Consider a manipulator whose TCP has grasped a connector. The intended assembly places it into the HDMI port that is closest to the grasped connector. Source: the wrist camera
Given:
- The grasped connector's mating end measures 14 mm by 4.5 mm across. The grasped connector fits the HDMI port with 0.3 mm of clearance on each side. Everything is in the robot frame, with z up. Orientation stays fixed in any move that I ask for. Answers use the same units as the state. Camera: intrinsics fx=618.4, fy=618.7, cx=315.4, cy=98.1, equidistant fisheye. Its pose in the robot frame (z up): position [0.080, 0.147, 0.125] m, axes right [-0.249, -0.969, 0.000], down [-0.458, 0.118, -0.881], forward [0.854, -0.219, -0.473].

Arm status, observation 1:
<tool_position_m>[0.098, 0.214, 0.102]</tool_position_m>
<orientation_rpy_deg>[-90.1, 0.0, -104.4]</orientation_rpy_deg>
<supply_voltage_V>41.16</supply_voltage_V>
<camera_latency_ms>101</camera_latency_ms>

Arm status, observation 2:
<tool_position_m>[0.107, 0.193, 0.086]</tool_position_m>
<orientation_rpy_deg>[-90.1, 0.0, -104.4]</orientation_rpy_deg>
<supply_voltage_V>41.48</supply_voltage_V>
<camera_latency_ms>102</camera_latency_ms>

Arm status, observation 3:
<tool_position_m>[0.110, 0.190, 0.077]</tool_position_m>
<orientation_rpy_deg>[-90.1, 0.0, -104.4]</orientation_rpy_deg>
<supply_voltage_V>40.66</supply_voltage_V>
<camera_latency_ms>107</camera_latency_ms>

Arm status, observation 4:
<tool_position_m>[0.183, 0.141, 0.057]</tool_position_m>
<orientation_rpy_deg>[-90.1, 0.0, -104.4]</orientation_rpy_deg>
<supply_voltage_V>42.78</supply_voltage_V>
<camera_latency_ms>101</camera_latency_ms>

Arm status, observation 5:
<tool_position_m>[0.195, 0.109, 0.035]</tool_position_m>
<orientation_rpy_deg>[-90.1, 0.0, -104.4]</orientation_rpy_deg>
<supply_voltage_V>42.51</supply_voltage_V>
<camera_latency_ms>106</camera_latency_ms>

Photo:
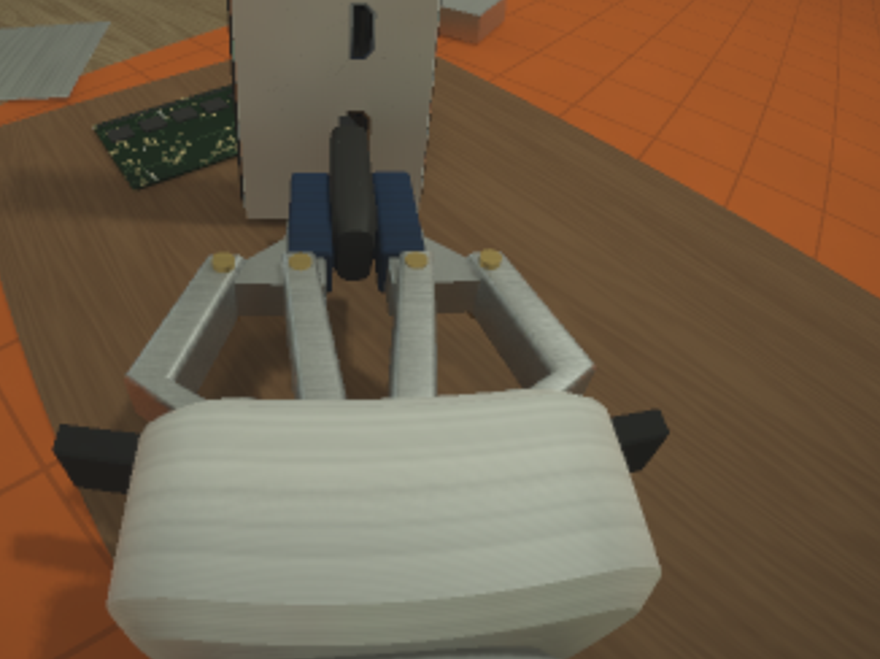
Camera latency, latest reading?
106 ms
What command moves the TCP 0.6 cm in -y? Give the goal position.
[0.195, 0.103, 0.035]
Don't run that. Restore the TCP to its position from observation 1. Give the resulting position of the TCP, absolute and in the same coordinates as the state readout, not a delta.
[0.098, 0.214, 0.102]
